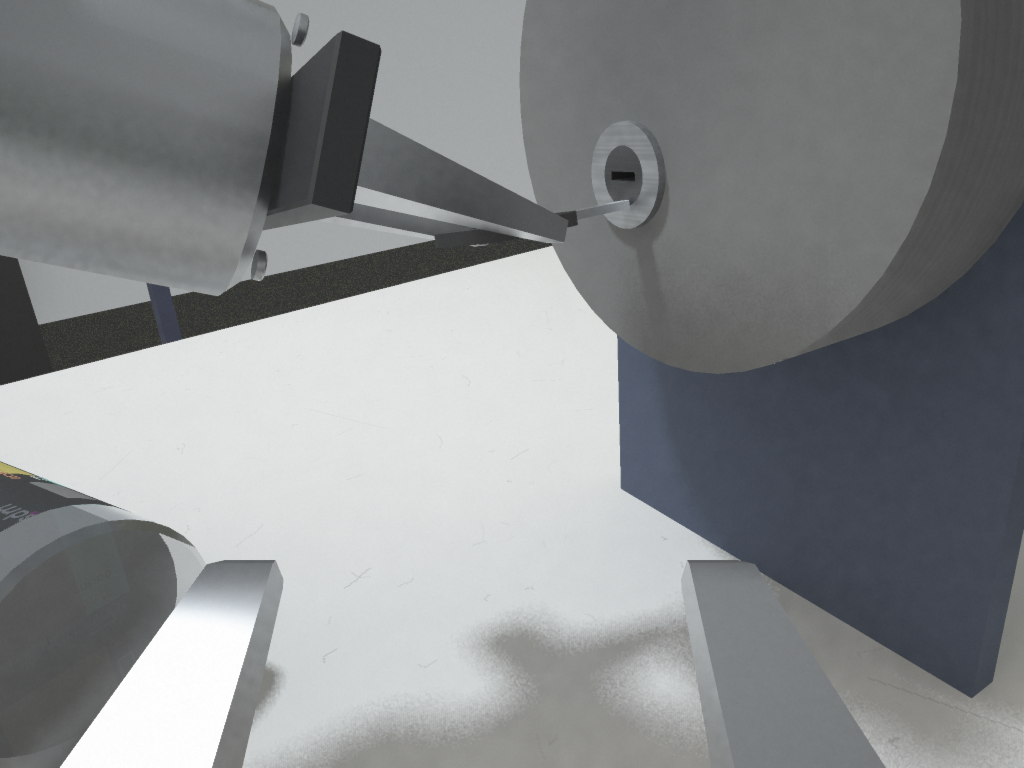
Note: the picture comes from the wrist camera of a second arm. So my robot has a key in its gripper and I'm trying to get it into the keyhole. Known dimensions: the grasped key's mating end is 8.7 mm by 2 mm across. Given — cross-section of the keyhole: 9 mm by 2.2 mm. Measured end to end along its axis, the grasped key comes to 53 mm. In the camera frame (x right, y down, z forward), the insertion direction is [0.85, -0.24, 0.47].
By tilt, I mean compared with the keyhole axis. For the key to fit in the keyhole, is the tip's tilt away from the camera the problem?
Yes
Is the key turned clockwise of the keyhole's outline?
No.
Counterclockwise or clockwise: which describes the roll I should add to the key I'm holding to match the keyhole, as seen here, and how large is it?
Clockwise, 8°.
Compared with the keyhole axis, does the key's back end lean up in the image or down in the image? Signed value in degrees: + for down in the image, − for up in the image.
1
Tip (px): (623, 204)
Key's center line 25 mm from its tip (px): (554, 218)
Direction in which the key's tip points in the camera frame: [0.73, -0.29, 0.62]
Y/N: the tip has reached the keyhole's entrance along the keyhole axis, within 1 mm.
Yes
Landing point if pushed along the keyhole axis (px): (624, 204)
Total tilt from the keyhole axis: 12°
